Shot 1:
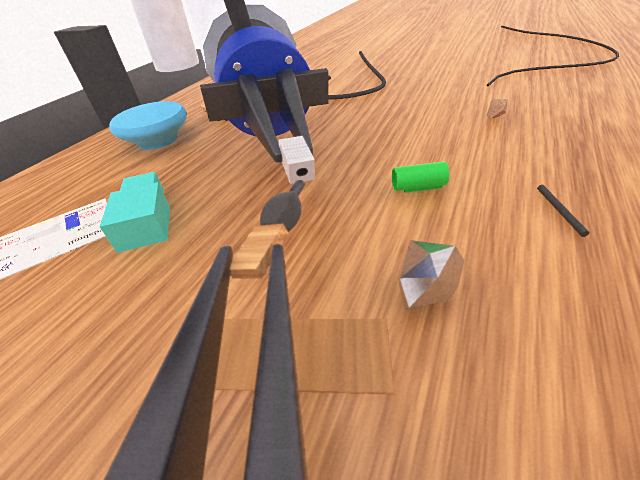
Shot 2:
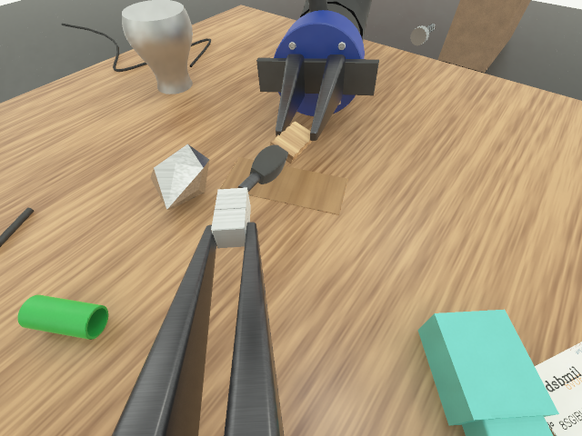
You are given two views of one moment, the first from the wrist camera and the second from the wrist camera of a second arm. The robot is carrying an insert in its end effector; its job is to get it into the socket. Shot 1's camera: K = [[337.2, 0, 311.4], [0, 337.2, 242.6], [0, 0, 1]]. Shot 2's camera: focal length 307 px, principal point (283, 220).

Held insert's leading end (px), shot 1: (300, 183)
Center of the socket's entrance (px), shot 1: (302, 172)
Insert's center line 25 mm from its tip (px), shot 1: (279, 216)
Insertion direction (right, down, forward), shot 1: [-0.26, -0.69, 0.67]
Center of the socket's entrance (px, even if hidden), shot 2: (234, 198)
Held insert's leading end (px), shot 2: (242, 190)
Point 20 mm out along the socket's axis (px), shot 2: (237, 171)
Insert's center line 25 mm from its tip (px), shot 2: (271, 161)
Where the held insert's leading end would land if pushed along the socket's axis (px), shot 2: (241, 200)
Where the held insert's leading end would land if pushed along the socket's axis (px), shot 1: (296, 175)
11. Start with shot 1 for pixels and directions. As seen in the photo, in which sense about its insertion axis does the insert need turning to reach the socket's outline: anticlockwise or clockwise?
clockwise
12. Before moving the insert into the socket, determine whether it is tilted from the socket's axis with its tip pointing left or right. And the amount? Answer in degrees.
33° right
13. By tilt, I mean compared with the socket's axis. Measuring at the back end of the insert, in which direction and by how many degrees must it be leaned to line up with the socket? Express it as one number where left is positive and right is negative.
-33°
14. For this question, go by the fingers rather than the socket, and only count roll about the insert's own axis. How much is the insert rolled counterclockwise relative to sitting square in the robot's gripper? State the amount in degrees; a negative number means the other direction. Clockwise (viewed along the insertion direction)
21
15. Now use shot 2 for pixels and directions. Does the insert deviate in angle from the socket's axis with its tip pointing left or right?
Left
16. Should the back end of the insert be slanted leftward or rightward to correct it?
It should be slanted leftward.
